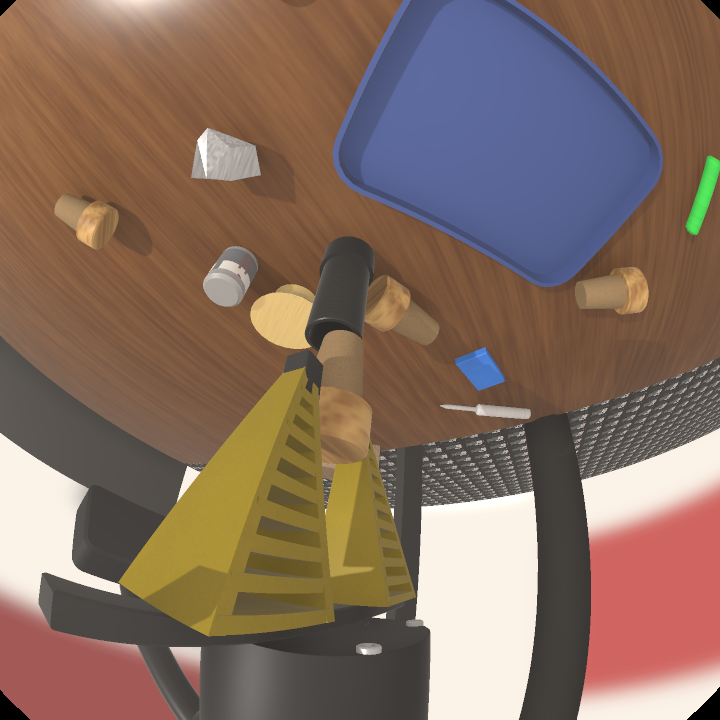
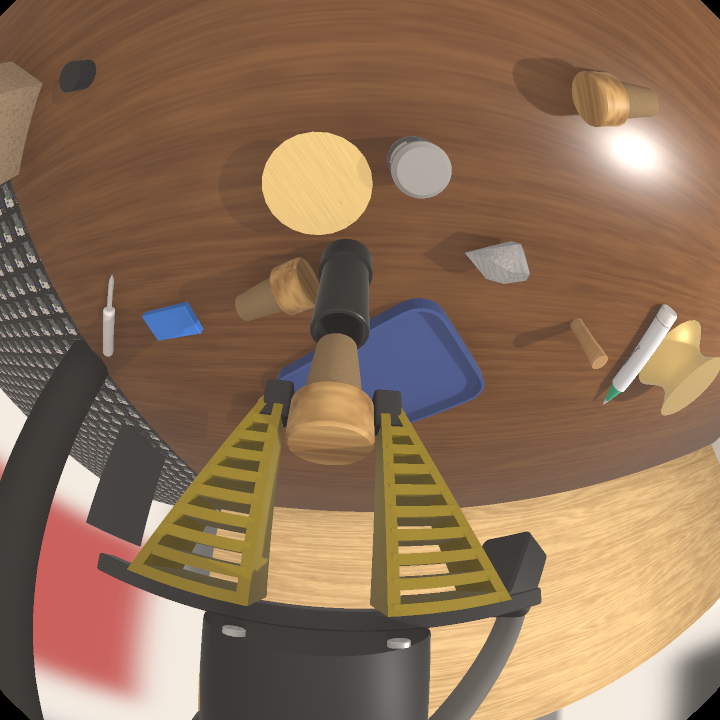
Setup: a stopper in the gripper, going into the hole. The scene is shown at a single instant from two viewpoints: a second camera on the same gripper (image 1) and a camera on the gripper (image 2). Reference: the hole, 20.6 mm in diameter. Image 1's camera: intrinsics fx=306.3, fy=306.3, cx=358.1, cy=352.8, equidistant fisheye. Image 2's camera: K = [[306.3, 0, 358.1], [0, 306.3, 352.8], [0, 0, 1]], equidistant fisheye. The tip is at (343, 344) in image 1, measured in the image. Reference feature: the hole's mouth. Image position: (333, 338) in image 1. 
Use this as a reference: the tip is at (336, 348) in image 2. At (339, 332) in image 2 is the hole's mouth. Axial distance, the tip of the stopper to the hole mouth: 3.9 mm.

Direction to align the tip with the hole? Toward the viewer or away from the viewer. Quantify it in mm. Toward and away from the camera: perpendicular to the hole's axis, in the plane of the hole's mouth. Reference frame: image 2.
Toward, 5.2 mm
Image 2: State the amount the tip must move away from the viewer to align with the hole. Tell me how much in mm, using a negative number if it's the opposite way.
-5.2
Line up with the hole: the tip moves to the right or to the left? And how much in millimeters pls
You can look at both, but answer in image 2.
Right, 0.5 mm
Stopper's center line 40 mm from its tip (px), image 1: (326, 436)
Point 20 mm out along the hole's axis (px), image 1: (325, 378)
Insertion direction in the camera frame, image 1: [0.09, -0.77, 0.63]
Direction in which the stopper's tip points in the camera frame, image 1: [0.11, -0.77, 0.62]
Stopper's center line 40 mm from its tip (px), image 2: (330, 434)
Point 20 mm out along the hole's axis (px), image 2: (336, 370)
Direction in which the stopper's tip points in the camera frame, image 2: [0.01, -0.70, 0.71]
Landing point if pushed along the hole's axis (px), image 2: (337, 341)
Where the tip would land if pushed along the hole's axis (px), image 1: (344, 336)
